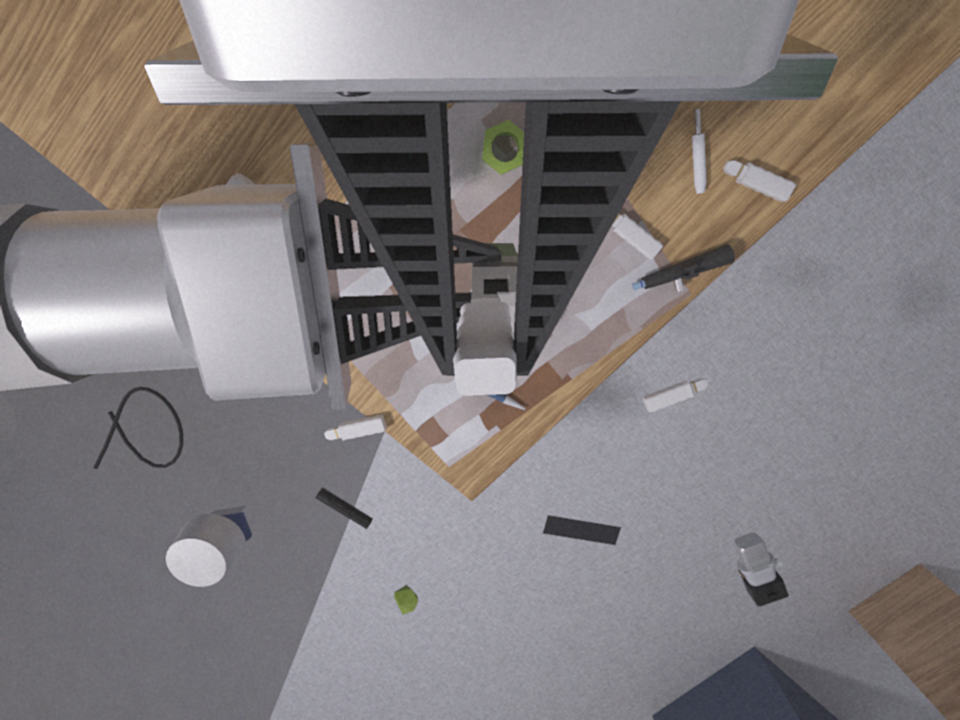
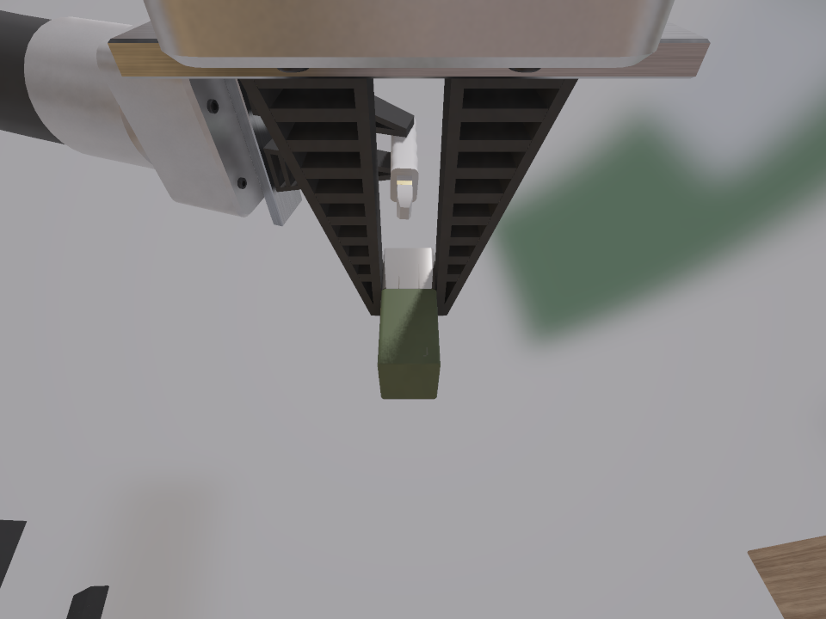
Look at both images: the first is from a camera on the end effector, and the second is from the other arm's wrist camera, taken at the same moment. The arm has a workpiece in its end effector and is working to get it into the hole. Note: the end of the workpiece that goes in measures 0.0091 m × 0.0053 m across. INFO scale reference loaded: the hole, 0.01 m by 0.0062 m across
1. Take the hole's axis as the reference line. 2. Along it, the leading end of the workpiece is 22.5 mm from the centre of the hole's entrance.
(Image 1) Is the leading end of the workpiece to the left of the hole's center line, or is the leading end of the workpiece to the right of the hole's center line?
Left
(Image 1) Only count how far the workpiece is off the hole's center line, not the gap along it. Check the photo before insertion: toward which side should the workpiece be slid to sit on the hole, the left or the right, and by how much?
The right, 5 mm
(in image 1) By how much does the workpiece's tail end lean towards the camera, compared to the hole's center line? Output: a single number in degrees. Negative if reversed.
1
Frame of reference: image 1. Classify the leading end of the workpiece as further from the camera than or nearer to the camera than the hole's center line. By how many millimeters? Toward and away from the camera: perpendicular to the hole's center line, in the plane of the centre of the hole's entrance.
Nearer, 2 mm
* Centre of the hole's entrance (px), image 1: (496, 286)
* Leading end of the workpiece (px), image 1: (485, 302)
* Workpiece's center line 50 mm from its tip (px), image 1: (485, 367)
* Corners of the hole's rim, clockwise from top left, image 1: (483, 278), (510, 278), (509, 294), (483, 294)
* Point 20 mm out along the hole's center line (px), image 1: (499, 304)
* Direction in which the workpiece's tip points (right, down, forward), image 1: [0.02, -0.42, 0.91]
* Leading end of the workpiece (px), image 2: (404, 213)
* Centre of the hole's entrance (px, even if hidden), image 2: (408, 269)
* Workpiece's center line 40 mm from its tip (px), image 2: (403, 148)
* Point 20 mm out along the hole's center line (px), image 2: (408, 228)
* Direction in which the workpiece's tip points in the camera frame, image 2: [0.02, 0.79, -0.61]
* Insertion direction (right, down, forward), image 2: [0.00, 0.78, -0.63]
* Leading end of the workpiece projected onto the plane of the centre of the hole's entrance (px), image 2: (404, 259)
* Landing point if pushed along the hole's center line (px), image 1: (484, 282)
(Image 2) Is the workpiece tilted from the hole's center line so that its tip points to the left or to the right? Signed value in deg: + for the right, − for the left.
1
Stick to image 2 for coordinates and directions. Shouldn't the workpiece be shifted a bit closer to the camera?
No
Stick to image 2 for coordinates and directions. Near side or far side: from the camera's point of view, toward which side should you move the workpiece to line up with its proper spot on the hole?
Far side
